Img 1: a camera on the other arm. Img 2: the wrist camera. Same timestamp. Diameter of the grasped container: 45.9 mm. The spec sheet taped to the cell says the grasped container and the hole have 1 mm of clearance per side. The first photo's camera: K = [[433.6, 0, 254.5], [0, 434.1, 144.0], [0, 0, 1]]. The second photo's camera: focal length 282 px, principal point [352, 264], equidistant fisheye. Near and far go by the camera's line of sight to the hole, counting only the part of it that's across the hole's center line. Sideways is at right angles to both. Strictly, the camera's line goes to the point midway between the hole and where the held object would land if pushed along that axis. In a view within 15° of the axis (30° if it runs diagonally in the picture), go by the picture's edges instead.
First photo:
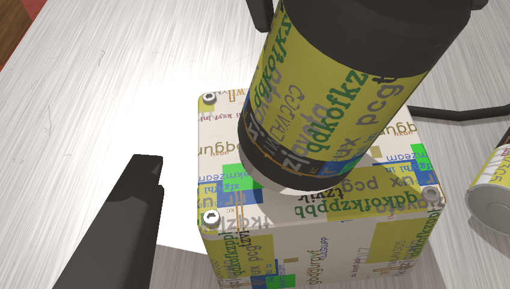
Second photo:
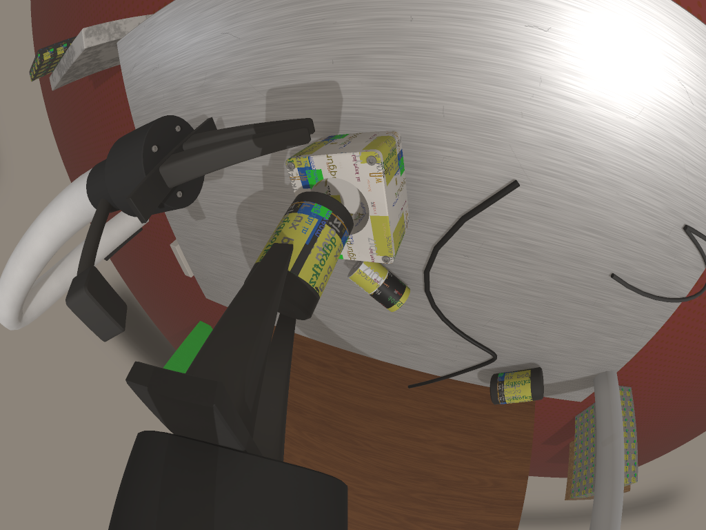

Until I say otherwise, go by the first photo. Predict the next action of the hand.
Tilt the grasped container's back end 18.2 degrees to the left and 2.2 degrees away from the viewer, pivoting on its leading end. Move the grasped container 6.0 mm away from the viewer. Then guide it straight in.
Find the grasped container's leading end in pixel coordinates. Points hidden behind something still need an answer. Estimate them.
[295, 140]
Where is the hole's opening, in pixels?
[297, 144]
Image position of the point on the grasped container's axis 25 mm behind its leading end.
[319, 96]
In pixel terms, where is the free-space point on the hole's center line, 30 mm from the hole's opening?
[297, 90]
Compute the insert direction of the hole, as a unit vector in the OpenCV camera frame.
[0.07, 0.63, 0.77]
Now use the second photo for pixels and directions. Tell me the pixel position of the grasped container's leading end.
[324, 212]
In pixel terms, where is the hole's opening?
[337, 207]
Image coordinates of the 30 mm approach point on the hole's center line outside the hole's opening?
[319, 230]
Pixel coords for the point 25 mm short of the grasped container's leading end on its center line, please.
[309, 240]
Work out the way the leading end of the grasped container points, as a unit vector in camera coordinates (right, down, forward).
[0.36, -0.82, 0.44]
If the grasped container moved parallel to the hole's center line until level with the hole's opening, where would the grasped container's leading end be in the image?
[330, 206]
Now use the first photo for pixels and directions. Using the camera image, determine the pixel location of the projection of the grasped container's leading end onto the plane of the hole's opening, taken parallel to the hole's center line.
[295, 156]
